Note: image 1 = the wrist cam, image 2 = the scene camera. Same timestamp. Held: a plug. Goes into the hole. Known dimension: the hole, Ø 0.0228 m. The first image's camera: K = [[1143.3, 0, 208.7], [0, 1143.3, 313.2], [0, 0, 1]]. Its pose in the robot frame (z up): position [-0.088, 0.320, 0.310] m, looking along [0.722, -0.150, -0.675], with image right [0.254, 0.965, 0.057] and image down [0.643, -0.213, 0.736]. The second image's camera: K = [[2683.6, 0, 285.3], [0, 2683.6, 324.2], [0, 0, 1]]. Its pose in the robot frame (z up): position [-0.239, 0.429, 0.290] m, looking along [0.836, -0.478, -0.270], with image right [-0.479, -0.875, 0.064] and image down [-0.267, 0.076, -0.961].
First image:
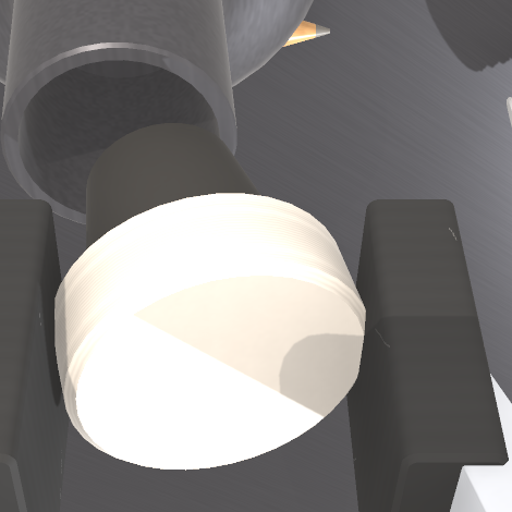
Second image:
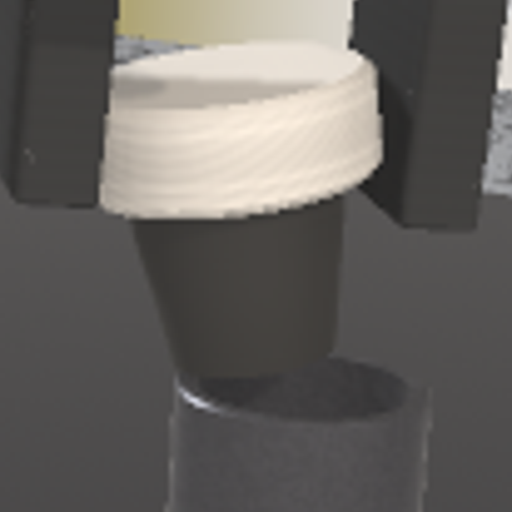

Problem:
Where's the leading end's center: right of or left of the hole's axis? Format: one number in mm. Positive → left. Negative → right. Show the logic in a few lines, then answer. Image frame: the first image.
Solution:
Leading end at (161, 184), hole at (119, 144)
Gap along the axis ≈ 2.6 mm
Pushed straight in, it lands at (161, 169)
Its miss has a component of 40.6 px right
Scale that way ≈ 8.74 px/mm
Offset = 40.6 / 8.74 = 4.6 mm
Final answer: -4.6

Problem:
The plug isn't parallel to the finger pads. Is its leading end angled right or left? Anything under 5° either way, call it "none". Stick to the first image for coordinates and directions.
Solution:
Left

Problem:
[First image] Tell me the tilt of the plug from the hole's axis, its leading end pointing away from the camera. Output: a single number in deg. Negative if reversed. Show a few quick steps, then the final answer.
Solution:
If it were straight, the plug would be seen about 41° from end-on
It's seen about 42° from end-on
Its rear end leans 42 - 41 = 1° away from the camera, so its leading end points towards the camera
Final answer: -1

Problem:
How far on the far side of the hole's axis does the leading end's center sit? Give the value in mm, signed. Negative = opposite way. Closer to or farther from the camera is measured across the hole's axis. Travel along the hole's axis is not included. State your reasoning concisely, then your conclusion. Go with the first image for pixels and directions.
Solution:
The first image: leading end at (161, 184), hole at (119, 144)
The second image: leading end at (253, 350), hole at (303, 385)
Let g be the gap along the axis, d the offset away from the first image's camera, and s the offset to the right in the first image
s ≈ 4.6 mm
In the first image it looks 4.5 mm out along the axis: 0.63 g + 0.78 d - 0.02 s = 4.5
In the second image it looks 3.3 mm out along the axis: 0.96 g + 0.28 d - 0.07 s = 3.3
Solving: g = 2.7 mm, d = 3.7 mm
Final answer: 3.7

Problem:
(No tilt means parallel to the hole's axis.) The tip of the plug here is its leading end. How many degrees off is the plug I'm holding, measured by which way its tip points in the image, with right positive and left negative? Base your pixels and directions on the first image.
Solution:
-10°

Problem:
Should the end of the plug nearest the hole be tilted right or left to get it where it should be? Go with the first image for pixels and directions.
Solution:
right
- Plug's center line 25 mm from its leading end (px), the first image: (212, 346)
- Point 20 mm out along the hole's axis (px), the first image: (120, 270)
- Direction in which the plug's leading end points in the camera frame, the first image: [-0.23, -0.72, 0.65]
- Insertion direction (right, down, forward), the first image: [-0.06, -0.74, 0.67]
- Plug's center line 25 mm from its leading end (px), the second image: (226, 118)
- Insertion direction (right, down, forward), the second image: [-0.06, 0.96, 0.27]
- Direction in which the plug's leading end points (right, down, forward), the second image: [0.11, 0.95, 0.30]
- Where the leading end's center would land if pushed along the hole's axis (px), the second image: (252, 374)
